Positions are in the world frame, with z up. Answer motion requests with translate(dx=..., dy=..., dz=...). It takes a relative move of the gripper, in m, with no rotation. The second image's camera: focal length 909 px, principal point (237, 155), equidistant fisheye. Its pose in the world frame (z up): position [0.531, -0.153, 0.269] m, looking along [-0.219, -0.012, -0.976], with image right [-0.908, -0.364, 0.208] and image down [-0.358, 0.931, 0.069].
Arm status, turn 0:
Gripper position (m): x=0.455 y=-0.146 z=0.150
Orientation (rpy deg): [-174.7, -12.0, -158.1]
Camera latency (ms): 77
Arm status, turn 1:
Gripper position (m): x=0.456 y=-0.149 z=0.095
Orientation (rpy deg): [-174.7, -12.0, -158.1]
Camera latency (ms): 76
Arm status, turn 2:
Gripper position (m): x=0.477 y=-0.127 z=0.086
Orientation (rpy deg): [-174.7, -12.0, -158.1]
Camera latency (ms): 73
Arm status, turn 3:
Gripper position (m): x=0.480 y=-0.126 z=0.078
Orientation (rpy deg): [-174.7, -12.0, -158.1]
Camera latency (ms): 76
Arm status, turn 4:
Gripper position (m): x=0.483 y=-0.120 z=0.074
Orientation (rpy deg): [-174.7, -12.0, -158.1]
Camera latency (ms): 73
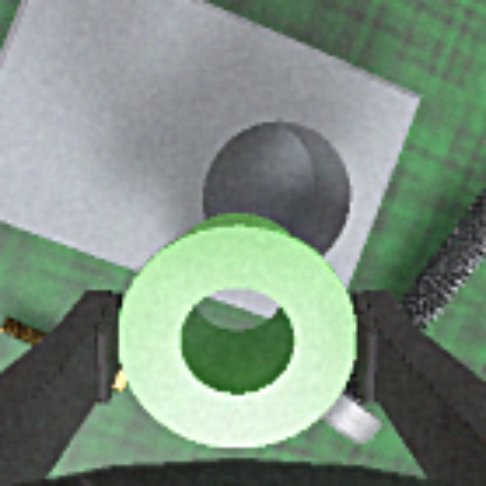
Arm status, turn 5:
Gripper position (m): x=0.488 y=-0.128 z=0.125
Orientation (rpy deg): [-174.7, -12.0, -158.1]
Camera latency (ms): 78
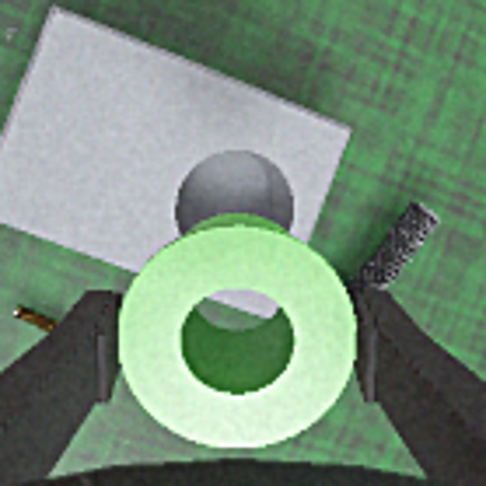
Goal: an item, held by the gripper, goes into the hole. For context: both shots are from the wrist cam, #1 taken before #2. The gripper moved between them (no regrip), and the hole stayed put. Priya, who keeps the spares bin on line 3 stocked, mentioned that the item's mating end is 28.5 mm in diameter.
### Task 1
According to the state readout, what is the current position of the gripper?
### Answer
x=0.488 y=-0.128 z=0.125
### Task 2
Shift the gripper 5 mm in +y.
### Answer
translate(dx=0.000, dy=0.005, dz=0.000)
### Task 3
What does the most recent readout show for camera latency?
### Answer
78 ms
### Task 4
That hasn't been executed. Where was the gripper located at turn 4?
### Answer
x=0.483 y=-0.120 z=0.074
